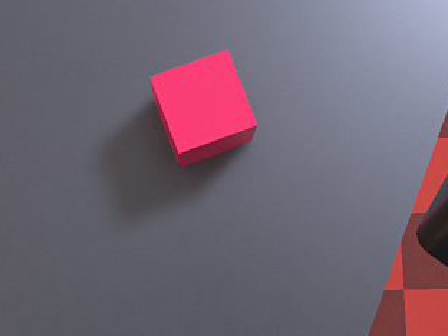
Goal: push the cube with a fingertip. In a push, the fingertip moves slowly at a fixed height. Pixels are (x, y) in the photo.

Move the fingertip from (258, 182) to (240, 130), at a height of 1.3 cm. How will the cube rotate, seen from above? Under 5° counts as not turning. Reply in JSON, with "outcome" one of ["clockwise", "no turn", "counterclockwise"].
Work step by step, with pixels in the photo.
In the photo, it goes mostly up.
The center of mass is at (202, 110).
The push's line passes right of the center of mass.
Pushing up, right of the center of mass, turns it counterclockwise.
Answer: {"outcome": "counterclockwise"}
